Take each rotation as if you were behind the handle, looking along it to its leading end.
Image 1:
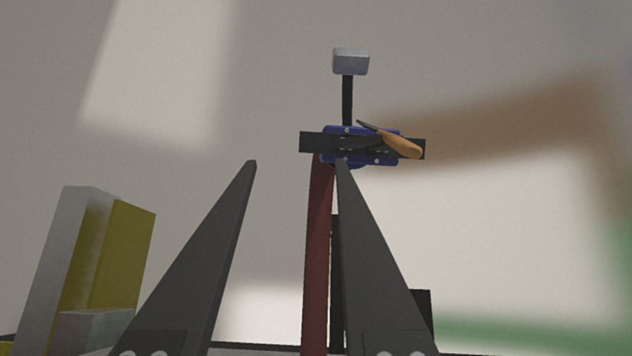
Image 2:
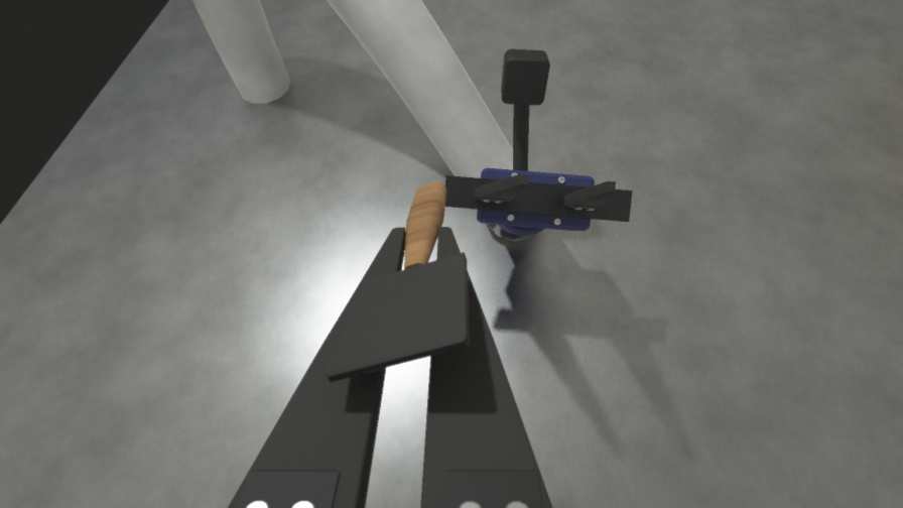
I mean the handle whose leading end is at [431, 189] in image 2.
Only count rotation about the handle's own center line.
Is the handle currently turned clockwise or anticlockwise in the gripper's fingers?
anticlockwise
